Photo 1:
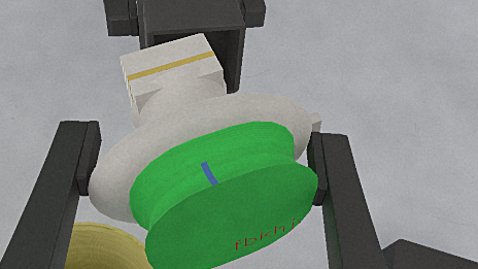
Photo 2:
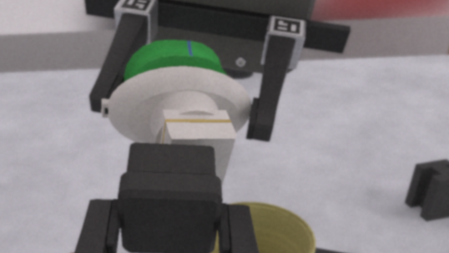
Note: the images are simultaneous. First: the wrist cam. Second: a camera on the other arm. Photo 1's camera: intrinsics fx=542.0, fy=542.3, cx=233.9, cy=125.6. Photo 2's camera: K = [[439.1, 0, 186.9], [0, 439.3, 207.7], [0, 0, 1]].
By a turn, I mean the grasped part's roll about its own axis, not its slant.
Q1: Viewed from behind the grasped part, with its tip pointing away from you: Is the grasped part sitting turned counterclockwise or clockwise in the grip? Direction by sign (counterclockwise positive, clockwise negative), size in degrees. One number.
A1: 5
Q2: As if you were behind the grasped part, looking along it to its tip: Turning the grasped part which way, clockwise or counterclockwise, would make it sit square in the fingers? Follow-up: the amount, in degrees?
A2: 5 degrees clockwise
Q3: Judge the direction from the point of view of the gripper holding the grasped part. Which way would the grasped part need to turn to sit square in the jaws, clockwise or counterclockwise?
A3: Clockwise
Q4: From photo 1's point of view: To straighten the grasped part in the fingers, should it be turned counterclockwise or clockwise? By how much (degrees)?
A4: 5 degrees clockwise
